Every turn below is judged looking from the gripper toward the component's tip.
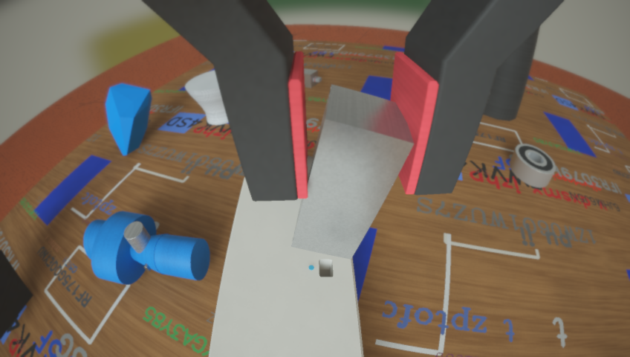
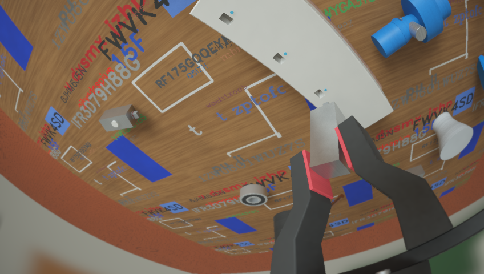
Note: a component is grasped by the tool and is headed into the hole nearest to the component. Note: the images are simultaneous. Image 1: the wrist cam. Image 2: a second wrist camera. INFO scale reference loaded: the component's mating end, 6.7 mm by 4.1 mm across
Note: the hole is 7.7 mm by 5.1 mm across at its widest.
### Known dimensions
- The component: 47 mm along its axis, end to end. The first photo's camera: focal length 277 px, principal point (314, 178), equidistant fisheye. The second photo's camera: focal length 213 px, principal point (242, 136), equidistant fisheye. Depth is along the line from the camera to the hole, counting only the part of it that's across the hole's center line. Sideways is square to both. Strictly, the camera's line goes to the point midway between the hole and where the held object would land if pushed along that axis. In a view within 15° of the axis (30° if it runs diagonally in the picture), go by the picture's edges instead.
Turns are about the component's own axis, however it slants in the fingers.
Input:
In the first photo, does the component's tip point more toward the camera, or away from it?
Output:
away

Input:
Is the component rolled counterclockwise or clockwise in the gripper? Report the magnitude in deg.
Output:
clockwise, 8 deg
